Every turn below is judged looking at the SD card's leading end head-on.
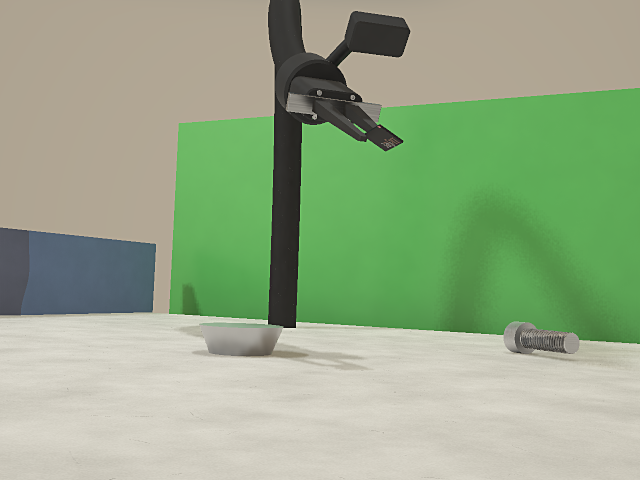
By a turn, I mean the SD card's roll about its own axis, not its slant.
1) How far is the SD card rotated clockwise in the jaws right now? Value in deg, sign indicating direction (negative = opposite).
28.6
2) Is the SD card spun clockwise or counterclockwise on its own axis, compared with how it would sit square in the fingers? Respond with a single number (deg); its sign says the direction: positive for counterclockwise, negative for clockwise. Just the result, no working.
-28.6
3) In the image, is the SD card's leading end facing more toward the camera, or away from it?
Toward
